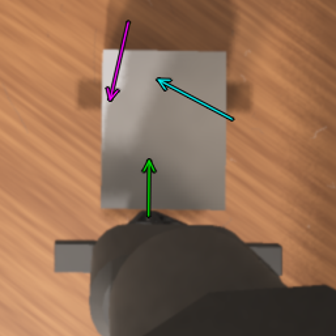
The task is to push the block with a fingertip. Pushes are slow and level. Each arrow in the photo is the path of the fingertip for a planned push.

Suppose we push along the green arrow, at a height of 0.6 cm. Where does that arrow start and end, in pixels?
From [148, 216] to [149, 160]

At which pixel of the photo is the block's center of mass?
[155, 126]

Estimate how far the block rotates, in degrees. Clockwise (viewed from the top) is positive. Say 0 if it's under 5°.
0
